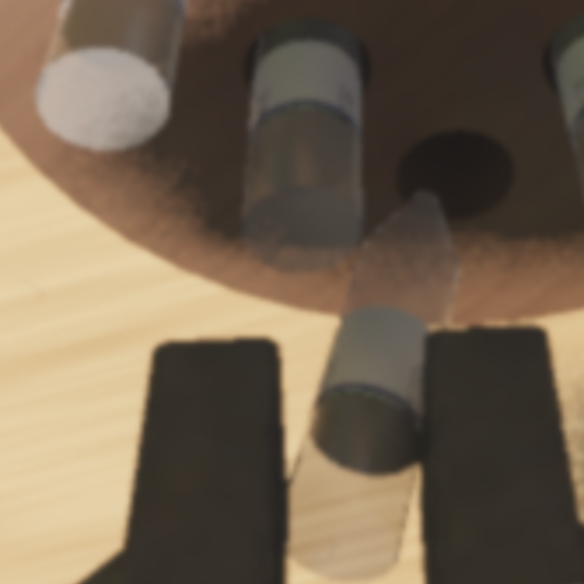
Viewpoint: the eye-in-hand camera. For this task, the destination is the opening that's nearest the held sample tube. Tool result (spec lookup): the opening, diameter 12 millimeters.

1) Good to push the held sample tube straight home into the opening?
Not yet. Tilt the held sample tube's rear end 14° right and 3° away from the camera, pivoting on its tip. Move the held sample tube 3.1 mm right and 2.3 mm toward the camera. Then slide it straight in.

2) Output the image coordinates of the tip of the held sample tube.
(426, 200)

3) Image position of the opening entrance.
(455, 176)

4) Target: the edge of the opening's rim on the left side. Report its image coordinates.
(395, 183)

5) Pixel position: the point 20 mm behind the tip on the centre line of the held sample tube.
(382, 365)

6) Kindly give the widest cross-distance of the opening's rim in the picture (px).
121

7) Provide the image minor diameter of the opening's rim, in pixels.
90

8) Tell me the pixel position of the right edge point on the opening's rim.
(515, 170)

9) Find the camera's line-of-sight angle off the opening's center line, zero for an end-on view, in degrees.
44

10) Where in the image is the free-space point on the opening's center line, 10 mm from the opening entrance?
(463, 254)

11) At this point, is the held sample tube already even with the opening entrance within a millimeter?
Yes

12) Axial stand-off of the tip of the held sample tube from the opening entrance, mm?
0.4 mm

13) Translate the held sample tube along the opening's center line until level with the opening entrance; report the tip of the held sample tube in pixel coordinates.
(425, 197)

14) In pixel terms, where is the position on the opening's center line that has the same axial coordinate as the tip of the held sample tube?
(455, 179)

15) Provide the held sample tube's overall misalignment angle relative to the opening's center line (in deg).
14
